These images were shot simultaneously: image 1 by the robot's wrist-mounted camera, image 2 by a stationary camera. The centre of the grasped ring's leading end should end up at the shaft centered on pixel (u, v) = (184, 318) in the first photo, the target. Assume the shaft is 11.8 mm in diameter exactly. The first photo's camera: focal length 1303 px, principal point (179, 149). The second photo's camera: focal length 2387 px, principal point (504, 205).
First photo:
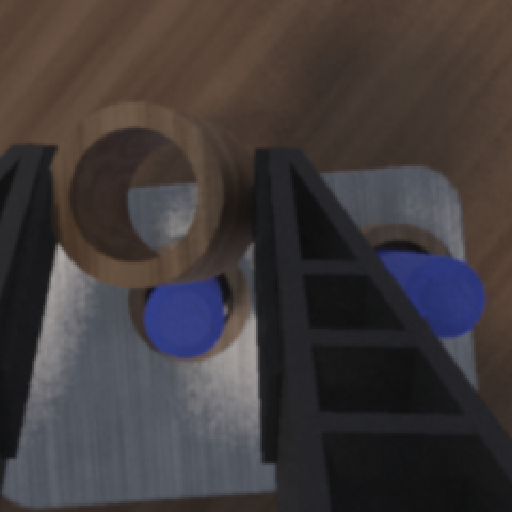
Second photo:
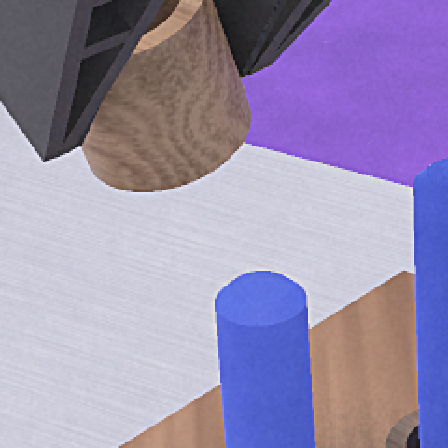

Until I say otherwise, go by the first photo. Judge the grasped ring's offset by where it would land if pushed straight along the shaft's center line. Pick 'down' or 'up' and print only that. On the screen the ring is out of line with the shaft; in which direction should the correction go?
down

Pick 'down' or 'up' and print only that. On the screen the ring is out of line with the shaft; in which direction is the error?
up

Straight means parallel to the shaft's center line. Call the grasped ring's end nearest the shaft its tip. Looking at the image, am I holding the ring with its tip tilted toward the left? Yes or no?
No

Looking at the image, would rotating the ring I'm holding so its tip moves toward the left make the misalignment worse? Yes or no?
No
